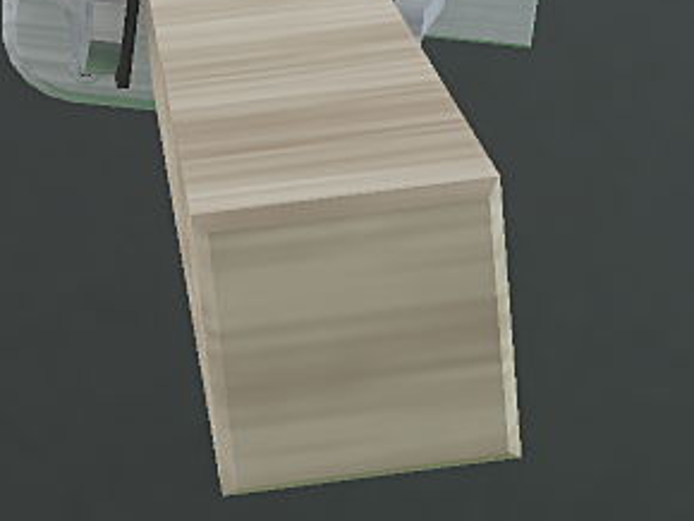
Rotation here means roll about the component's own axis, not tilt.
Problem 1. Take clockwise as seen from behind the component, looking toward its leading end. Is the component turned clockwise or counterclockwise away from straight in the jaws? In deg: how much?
Clockwise, 14 degrees
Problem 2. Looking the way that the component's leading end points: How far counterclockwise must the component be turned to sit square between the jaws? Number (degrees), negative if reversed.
14
